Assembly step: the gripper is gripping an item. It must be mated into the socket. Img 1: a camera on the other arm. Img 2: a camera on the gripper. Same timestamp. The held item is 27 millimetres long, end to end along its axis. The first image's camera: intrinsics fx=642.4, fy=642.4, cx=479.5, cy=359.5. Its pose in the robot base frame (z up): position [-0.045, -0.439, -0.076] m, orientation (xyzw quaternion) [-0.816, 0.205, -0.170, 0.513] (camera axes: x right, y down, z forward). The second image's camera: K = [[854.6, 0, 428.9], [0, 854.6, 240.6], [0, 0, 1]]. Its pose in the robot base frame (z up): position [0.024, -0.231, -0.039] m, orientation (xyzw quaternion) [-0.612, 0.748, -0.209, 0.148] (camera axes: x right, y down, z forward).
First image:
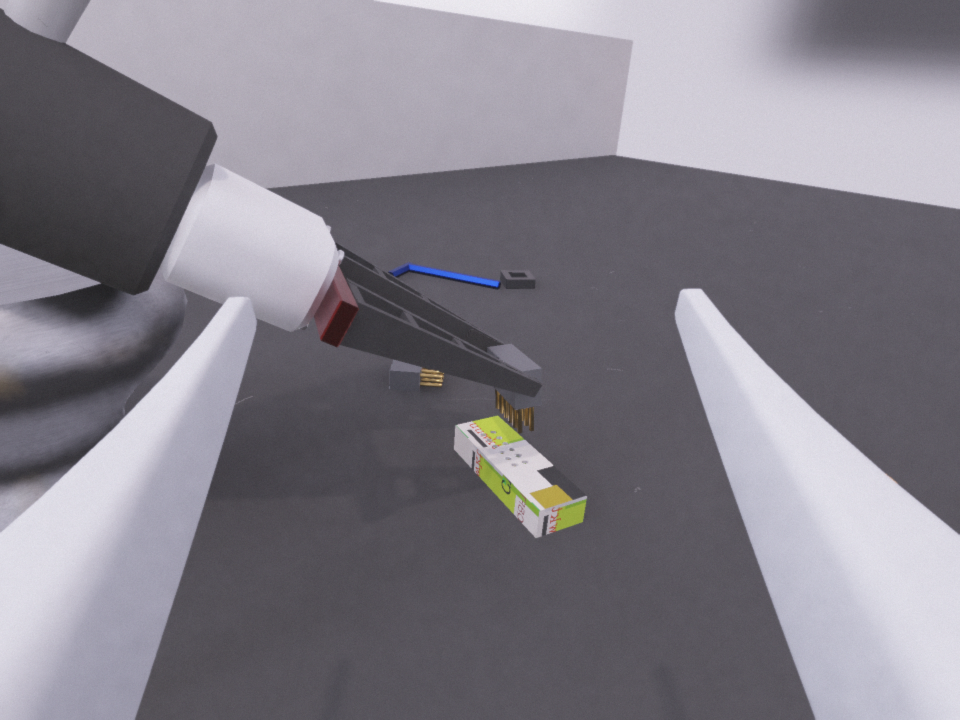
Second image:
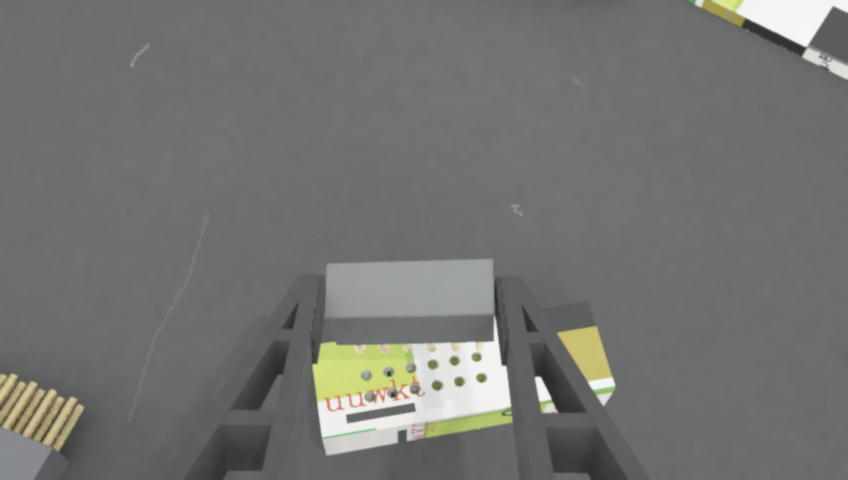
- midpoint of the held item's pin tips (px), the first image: (514, 418)
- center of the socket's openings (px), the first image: (503, 447)
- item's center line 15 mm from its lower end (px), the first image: (513, 385)
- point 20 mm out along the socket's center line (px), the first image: (507, 405)
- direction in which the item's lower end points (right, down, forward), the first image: [0.03, 0.94, 0.35]
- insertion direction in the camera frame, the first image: [-0.07, 0.91, 0.42]
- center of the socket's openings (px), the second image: (424, 376)
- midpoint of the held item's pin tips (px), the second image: (420, 336)
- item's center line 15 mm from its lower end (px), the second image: (414, 311)
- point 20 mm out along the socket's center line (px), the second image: (426, 341)
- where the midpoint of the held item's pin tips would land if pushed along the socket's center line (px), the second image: (418, 359)
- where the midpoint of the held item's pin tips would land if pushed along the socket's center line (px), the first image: (511, 444)

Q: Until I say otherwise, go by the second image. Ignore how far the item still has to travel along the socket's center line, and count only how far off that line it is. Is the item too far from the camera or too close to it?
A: Too far from the camera, by 4.0 mm.

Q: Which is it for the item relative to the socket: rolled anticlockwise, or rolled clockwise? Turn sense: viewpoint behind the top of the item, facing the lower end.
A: clockwise

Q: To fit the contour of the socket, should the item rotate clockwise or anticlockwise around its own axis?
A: anticlockwise

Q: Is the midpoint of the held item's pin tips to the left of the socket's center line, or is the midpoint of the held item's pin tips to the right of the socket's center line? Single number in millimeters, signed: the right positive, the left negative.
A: -1.5

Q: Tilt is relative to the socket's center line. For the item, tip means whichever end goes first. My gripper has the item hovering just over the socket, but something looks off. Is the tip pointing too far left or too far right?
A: Too far right.

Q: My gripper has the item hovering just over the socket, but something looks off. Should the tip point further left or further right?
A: Further left.

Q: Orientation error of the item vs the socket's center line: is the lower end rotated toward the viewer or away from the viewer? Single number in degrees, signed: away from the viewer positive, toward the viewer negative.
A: 4

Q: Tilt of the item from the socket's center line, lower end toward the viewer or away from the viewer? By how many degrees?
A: 4° away
